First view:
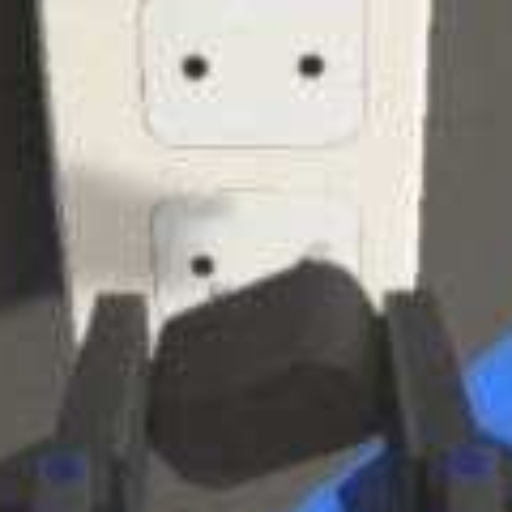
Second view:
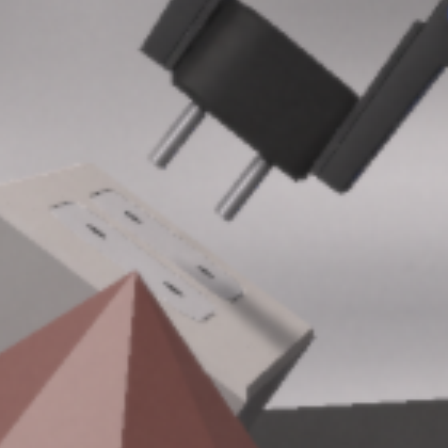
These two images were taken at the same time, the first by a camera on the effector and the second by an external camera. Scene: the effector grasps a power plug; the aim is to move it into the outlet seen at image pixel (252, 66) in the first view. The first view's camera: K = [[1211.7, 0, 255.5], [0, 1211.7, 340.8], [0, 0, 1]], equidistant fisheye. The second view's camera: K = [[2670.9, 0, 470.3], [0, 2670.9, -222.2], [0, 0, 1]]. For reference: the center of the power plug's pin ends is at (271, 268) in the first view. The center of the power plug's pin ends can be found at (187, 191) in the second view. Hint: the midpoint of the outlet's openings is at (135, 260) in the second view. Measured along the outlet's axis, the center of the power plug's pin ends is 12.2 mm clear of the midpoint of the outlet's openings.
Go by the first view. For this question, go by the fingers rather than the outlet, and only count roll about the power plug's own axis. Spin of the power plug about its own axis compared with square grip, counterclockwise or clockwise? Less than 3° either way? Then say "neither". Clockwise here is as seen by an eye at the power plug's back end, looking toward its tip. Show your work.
Across its tip, its midline runs from (211, 293) to (333, 243)
Square in the fingers, that would run from (202, 268) to (341, 269)
So it's rolled about 28° counterclockwise
Answer: Counterclockwise

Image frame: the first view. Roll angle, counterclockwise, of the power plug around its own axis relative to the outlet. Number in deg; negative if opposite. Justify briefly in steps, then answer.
Across its tip, its midline runs from (211, 293) to (333, 243)
Matched to the outlet, that would run from (202, 268) to (341, 269)
So it's rolled about 28° counterclockwise
Answer: 28

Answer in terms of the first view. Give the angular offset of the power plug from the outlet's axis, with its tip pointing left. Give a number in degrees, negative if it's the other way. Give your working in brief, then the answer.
Tip at (271, 268)
30 mm back along its center line: (265, 394)
If it were straight, that would be at (270, 372)
The difference has a component of 4.8 px left
At about 6.82 px/mm, that's 4.8 / 6.82 = 0.7 mm
Its back end leans asin(0.7 / 30) = 1° that way, so its tip points right
Answer: -1

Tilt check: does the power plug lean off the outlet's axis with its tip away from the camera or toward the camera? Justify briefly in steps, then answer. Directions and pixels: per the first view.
If it were straight, the power plug would be seen about 30° from end-on
It's seen about 38° from end-on
Its back end leans 38 - 30 = 8° away from the camera, so its tip points toward the camera
Answer: Toward

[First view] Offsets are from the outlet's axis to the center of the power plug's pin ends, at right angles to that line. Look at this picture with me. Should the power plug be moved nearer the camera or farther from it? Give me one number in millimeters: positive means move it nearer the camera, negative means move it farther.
+31.1 mm

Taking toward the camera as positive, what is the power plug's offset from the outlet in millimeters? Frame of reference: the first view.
-31.1 mm
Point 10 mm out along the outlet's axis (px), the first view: (251, 88)
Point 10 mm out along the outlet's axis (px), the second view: (165, 218)
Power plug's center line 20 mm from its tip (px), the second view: (248, 114)
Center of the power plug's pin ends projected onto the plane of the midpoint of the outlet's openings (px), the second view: (153, 239)
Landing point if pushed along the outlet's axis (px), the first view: (271, 234)

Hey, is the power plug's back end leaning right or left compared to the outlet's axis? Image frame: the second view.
Right

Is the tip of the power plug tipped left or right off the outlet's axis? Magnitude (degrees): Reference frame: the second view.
2° left
